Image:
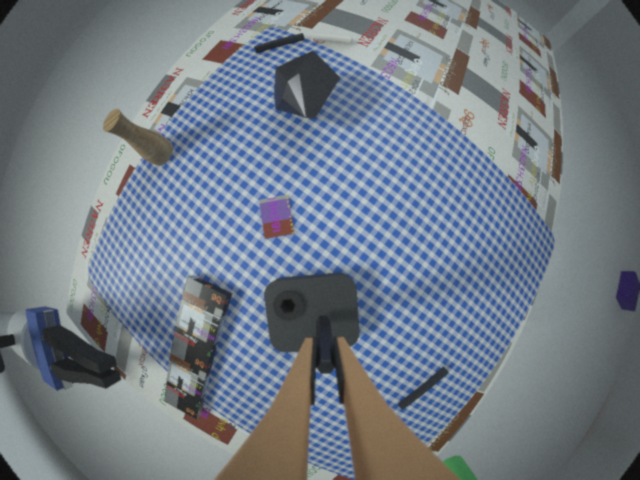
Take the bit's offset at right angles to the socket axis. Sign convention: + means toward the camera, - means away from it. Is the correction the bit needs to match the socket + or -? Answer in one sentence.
The correction is +.

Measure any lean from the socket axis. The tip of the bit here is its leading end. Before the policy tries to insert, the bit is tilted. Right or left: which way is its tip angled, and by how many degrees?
Left, 2.3 degrees

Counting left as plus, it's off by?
-25.7 mm

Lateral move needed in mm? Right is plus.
-25.7 mm

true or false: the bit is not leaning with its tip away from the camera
true

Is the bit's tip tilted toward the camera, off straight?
Yes.

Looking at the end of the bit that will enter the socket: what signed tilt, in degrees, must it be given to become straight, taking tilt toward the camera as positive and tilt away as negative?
-7.4°
